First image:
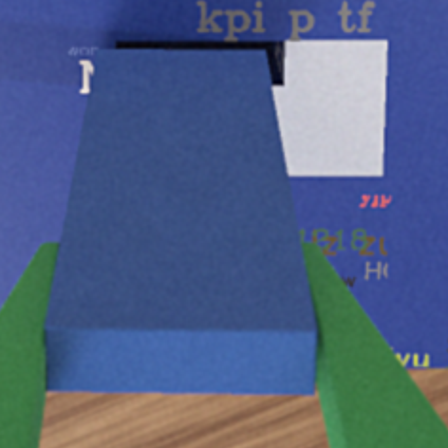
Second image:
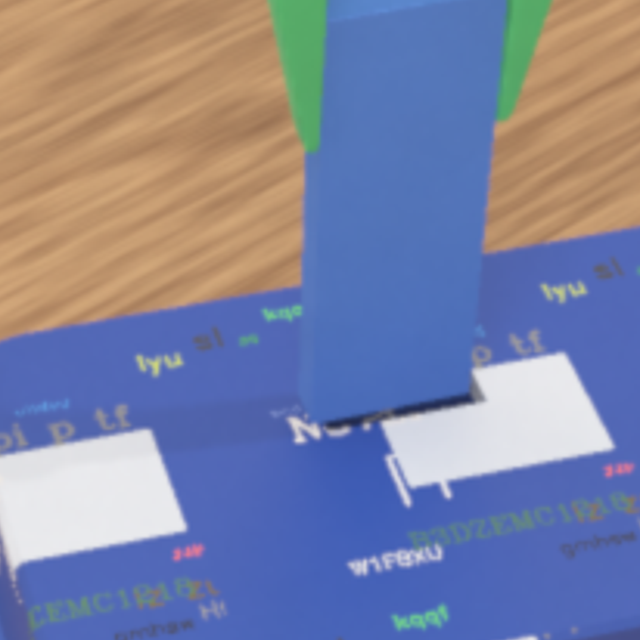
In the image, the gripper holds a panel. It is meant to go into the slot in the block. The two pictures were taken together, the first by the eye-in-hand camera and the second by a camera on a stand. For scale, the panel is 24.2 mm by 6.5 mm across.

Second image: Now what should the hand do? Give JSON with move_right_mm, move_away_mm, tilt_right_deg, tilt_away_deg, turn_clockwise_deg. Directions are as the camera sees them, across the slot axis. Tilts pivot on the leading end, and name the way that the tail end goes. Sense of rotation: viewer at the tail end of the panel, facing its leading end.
{"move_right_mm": 2.6, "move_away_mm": 1.3, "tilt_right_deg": 1, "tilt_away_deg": 1, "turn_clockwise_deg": 0}
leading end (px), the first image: [180, 70]
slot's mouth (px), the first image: [200, 63]
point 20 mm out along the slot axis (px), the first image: [205, 115]
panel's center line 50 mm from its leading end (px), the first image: [180, 239]
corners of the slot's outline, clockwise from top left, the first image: [115, 40], [285, 40], [284, 86], [115, 86]
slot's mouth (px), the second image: [400, 400]
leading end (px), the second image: [383, 394]
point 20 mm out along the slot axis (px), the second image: [409, 299]
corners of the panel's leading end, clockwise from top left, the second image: [298, 394], [454, 363], [469, 393], [311, 425]
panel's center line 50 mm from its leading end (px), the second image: [399, 129]
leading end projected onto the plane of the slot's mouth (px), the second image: [382, 405]
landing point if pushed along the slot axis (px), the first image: [180, 65]

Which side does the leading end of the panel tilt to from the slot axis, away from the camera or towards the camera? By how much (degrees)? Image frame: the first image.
towards, 0.9 deg
